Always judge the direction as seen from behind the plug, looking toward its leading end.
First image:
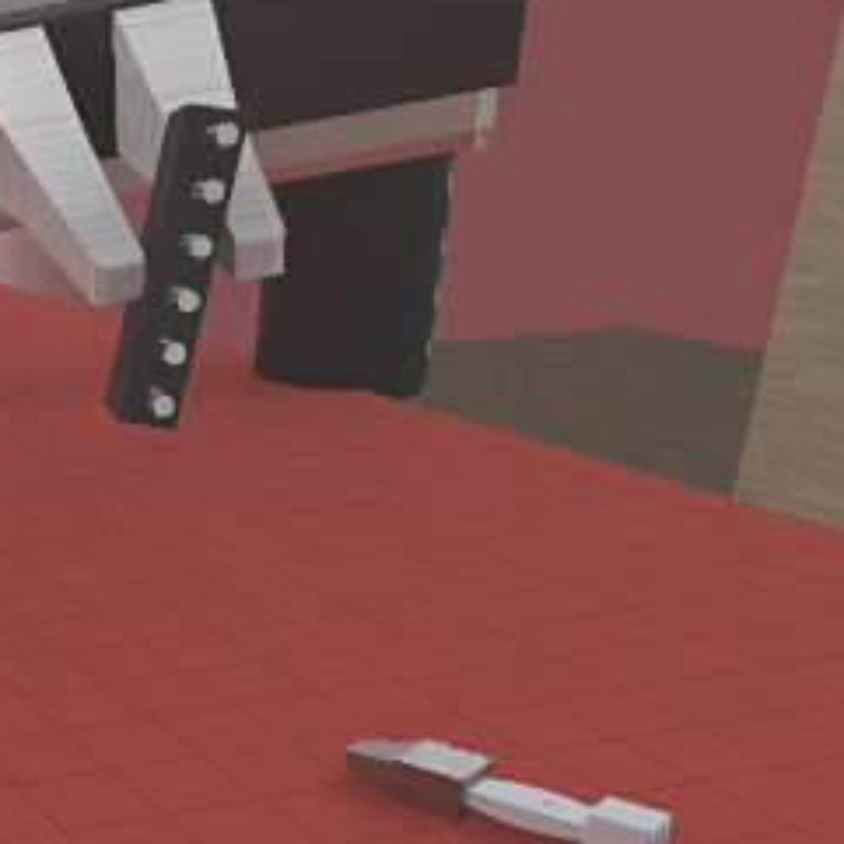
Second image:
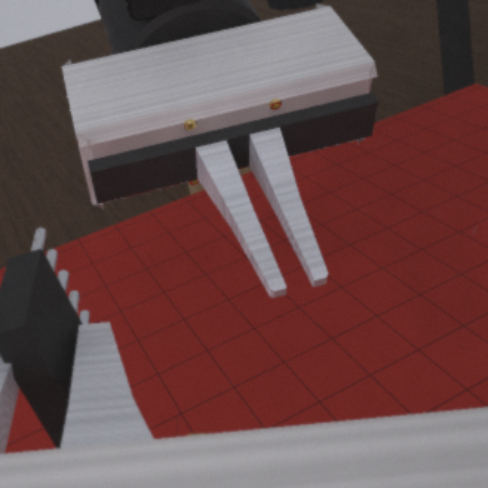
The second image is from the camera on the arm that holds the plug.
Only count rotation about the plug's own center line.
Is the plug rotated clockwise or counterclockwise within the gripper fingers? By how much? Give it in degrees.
Counterclockwise, 18 deg
